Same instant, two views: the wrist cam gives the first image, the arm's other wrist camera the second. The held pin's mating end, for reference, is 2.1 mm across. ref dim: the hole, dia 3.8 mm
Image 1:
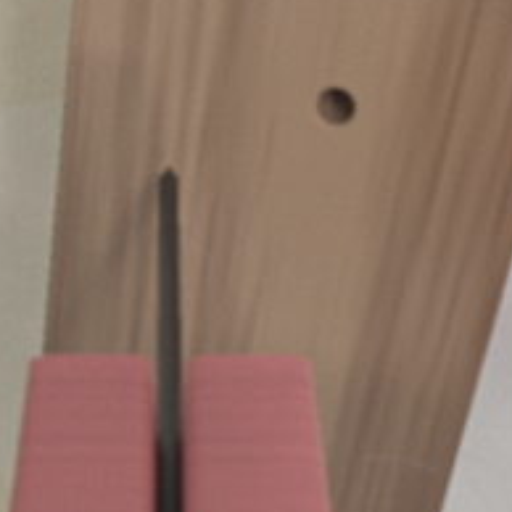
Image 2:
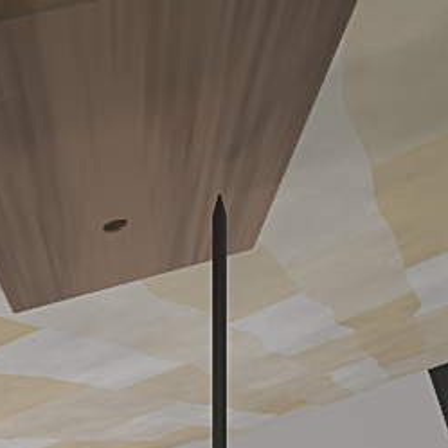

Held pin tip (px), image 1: (168, 168)
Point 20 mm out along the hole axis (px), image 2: (155, 348)
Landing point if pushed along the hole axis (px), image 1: (178, 156)
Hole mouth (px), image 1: (334, 107)
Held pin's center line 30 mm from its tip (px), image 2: (219, 399)
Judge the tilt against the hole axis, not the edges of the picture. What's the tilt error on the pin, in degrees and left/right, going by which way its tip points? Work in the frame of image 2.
18° right
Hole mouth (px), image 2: (115, 226)
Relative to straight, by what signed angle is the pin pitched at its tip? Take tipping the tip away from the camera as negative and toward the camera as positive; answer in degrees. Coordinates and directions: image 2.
-2°
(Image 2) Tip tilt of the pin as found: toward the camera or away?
As found, the tip is tilted 2° away from the camera.
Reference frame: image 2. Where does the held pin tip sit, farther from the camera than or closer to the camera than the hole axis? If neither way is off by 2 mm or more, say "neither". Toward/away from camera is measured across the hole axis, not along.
Closer
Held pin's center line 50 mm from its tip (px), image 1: (168, 459)
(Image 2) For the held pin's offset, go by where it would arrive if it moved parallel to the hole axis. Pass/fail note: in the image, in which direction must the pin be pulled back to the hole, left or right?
Left
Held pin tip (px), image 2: (219, 194)
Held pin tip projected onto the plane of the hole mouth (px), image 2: (212, 174)
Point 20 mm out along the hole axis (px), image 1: (284, 187)
